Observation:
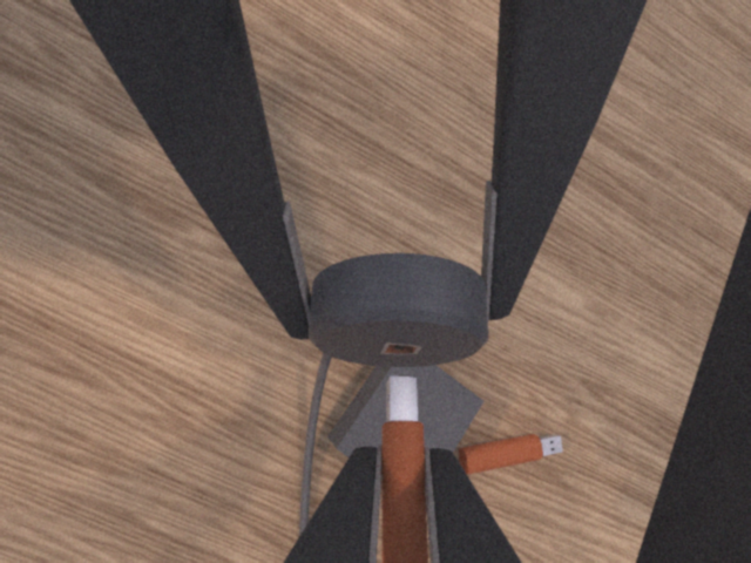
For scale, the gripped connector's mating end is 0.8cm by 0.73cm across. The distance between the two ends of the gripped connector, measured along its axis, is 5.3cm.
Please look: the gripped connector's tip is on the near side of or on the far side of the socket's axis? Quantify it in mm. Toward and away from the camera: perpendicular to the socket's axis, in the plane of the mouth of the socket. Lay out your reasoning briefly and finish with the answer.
Tip at [401, 379], socket at [401, 349]
Gap along the axis ≈ 6.9 mm
Pushed straight in, it lands at [401, 354]
Its miss has a component of 4.9 px to the far side
Scale that way ≈ 0.98 px/mm
Offset = 4.9 / 0.98 = 5.0 mm
So: 5.0 mm to the far side
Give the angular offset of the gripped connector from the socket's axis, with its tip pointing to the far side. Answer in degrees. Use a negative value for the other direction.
2
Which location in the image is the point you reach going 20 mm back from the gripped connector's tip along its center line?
[402, 456]
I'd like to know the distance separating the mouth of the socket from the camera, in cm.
13.4 cm
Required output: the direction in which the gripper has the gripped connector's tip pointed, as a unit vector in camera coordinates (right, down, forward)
[0.00, -0.91, 0.42]
